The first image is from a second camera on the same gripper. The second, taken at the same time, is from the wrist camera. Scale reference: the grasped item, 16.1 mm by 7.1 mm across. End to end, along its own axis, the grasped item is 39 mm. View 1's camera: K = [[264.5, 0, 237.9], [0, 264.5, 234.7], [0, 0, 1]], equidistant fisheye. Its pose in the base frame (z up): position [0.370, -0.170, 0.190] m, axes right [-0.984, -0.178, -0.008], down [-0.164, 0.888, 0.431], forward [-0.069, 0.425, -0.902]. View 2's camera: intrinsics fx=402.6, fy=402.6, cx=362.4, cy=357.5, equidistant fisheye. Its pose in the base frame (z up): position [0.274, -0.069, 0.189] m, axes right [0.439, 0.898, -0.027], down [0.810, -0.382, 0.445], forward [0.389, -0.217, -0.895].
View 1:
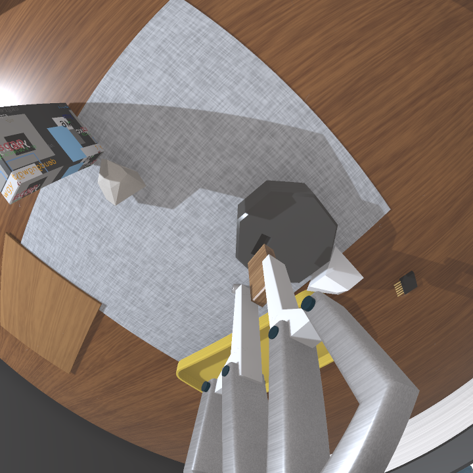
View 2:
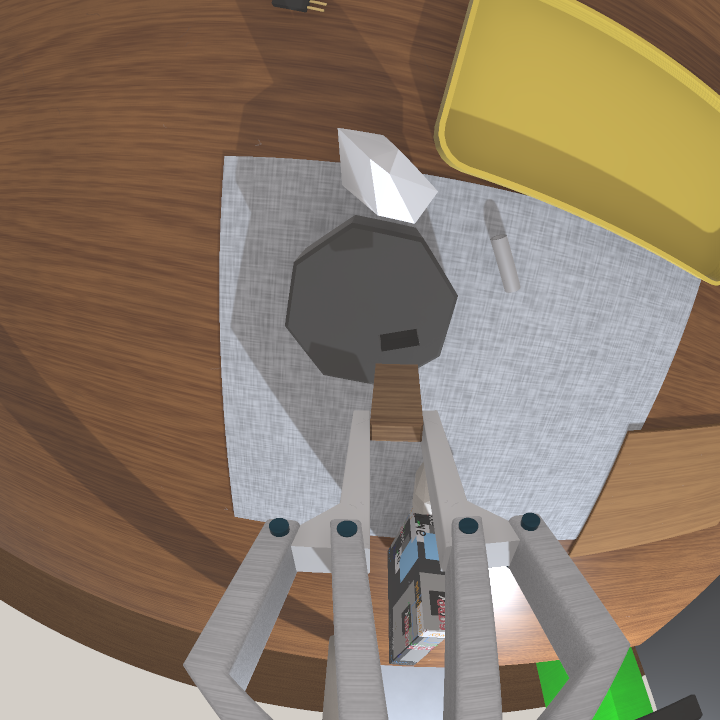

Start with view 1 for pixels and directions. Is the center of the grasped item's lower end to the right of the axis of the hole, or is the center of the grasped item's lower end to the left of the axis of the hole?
left

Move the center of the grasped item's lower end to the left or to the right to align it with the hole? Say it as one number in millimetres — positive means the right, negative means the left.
1.5

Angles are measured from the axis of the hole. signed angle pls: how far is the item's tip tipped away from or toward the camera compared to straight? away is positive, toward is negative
+2°

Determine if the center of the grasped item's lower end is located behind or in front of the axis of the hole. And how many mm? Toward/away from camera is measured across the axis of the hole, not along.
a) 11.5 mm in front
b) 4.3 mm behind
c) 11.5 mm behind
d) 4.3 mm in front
d

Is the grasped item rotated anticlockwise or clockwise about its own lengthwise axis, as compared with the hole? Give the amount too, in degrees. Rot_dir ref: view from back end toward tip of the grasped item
clockwise, 11°

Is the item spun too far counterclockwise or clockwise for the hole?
Clockwise
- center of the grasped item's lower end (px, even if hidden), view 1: (260, 256)
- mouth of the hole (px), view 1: (261, 245)
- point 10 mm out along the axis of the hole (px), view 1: (262, 253)
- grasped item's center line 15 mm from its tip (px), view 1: (262, 268)
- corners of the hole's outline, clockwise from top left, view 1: (261, 233), (272, 238), (260, 257), (250, 253)
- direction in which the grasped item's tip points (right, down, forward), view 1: [-0.01, -0.39, 0.92]
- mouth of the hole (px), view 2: (399, 340)
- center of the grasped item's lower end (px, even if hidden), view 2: (396, 371)
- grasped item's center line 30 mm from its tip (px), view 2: (396, 416)
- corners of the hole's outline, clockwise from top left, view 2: (378, 335), (417, 328), (419, 345), (381, 351)
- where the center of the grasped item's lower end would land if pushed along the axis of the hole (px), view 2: (394, 348)
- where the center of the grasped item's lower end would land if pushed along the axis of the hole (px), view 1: (258, 240)

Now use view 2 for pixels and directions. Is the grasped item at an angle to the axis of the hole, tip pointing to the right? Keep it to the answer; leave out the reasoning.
yes
